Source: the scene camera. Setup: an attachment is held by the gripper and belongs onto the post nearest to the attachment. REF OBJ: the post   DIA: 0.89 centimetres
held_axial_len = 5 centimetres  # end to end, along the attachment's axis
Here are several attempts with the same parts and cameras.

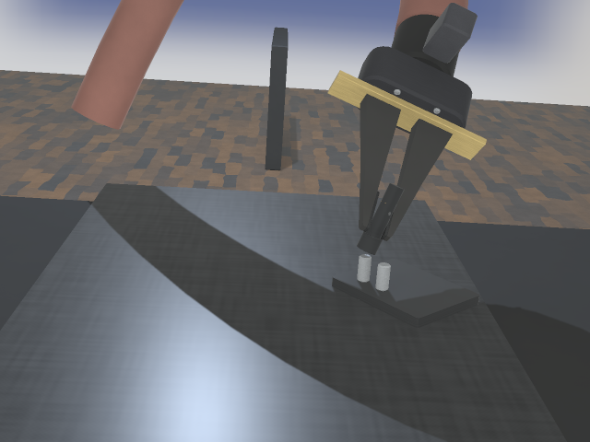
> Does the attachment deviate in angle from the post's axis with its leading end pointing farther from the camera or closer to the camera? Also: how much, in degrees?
12.1° closer
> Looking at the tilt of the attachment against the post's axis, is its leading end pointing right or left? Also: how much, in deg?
19.9° left
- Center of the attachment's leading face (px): x=365, y=250
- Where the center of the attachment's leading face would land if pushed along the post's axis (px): x=365, y=256
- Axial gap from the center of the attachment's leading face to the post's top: 5 mm

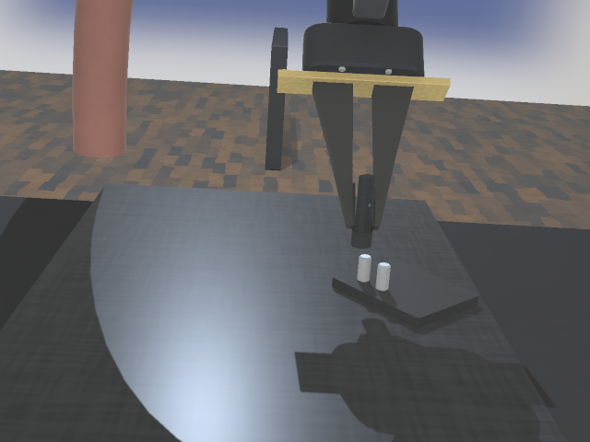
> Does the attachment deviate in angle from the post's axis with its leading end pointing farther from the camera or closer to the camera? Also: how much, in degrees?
0.4° farther
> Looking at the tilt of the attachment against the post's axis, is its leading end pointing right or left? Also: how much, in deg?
0.4° right
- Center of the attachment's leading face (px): x=361, y=245
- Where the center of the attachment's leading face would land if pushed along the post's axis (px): x=359, y=258
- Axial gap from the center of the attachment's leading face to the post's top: 10 mm
